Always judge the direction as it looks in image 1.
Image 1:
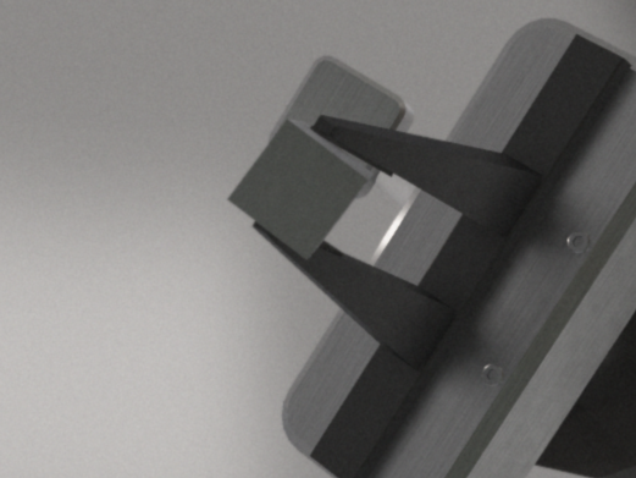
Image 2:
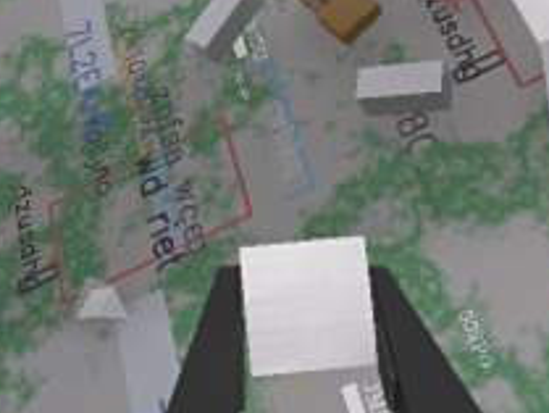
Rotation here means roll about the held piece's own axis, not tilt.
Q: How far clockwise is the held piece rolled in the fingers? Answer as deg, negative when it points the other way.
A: +5
